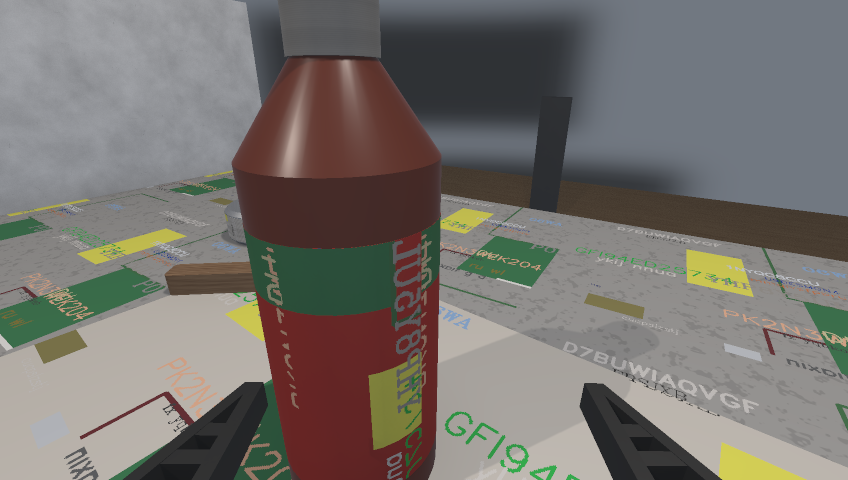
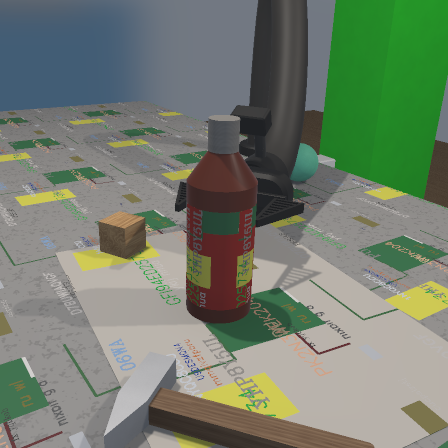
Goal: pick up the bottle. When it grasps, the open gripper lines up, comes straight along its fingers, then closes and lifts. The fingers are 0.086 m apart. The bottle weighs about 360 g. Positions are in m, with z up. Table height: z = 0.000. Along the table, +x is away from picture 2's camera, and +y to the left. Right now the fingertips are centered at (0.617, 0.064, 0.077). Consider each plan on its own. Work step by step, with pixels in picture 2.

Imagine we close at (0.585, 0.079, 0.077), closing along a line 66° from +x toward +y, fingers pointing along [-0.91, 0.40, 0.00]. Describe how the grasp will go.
Open fingertips: (162, 219) and (240, 235)
Their height above the table: 0.077 m
Way in: a finger hits the bottle at (246, 225).
Answer: A finger hits the bottle on the way in.

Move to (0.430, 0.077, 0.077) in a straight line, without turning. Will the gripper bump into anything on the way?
Path of the gripper's tip: (214, 215) to (193, 312)
Height above the table: 0.077 m to 0.077 m
After 0.027 m, a finger hits the bottle at (252, 229).
Answer: Yes.

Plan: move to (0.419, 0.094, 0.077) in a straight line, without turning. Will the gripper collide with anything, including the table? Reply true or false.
Path of the gripper's tip: (214, 215) to (168, 319)
Height above the table: 0.077 m to 0.077 m
After 0.024 m, a finger hits the bottle at (250, 236).
Answer: true
